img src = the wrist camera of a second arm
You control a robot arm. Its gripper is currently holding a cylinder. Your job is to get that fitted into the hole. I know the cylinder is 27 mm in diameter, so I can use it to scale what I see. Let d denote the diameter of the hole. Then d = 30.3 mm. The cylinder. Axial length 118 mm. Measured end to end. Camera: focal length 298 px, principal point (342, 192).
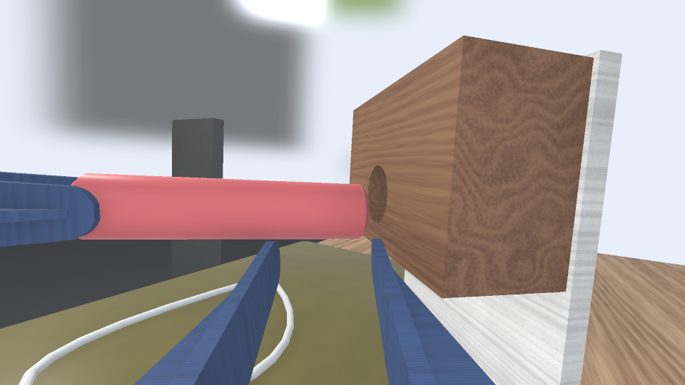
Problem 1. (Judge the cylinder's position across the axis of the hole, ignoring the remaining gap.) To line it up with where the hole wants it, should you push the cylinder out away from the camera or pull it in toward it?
Push out
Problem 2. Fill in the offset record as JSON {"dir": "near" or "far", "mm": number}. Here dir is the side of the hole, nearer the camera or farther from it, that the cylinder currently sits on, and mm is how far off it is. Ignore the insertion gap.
{"dir": "near", "mm": 5.0}
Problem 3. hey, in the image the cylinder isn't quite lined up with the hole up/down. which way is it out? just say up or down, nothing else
down
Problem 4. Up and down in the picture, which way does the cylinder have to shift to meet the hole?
Up
